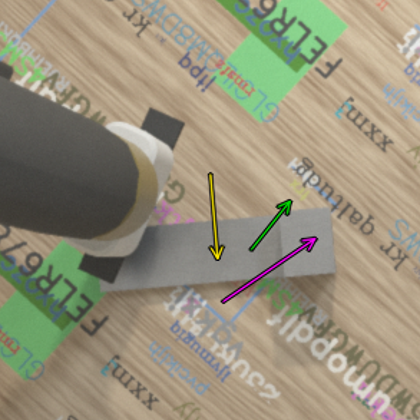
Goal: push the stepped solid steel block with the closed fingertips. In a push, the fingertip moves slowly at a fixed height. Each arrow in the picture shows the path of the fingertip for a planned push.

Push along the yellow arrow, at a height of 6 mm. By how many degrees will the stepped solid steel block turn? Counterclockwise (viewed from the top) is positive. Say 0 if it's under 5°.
25
